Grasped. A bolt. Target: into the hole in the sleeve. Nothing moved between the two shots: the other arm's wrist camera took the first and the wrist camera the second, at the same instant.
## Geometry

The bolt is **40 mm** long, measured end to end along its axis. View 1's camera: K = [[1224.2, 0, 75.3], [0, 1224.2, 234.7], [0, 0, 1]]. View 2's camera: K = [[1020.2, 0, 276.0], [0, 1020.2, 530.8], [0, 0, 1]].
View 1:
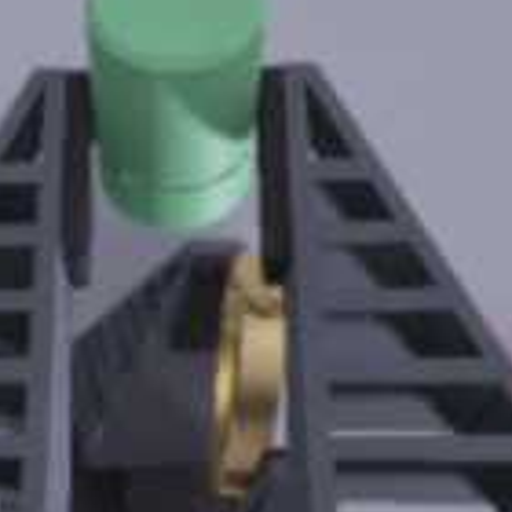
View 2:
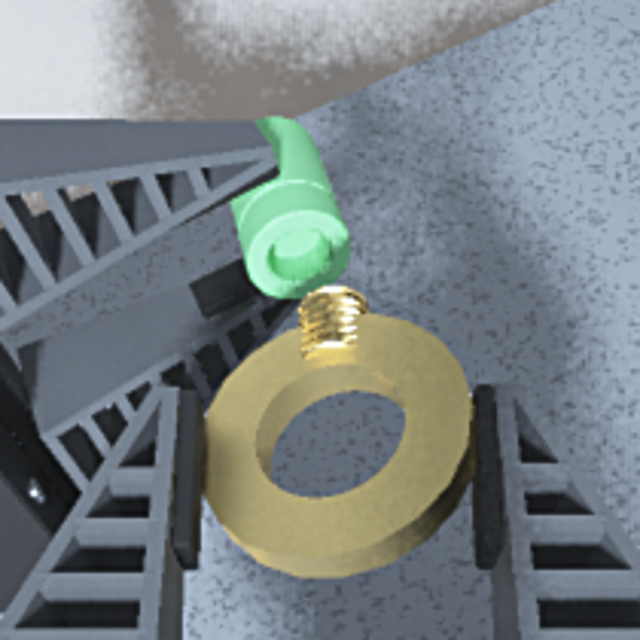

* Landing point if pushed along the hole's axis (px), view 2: (294, 186)
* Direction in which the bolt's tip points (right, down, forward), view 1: [0.05, -0.71, -0.70]
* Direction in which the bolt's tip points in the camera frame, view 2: [0.02, -0.88, 0.47]
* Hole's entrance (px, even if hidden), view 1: (173, 168)
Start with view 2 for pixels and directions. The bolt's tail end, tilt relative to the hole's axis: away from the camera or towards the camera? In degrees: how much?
Away, 6.4°
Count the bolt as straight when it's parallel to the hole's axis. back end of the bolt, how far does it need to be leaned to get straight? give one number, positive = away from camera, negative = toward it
-6.4°
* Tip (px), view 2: (334, 308)
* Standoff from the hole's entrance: 29.2 mm
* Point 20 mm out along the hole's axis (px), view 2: (324, 338)
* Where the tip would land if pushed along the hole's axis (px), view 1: (286, 147)
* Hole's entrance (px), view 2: (299, 258)
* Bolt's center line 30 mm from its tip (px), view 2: (335, 497)
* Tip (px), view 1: (268, 272)
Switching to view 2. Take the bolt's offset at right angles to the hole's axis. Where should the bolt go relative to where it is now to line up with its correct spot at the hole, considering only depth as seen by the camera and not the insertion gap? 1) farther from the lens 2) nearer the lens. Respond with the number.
1
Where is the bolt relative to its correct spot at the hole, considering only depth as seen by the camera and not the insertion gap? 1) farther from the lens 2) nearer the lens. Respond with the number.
2
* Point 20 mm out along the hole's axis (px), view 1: (172, 256)
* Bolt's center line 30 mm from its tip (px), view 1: (237, 405)
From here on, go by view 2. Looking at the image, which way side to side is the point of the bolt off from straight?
Right
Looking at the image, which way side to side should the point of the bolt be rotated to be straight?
Left
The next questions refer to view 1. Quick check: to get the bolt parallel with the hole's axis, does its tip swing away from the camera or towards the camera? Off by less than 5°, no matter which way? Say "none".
Towards
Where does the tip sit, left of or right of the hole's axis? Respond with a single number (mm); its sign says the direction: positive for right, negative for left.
12.9
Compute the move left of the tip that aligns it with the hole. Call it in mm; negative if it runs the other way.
12.9
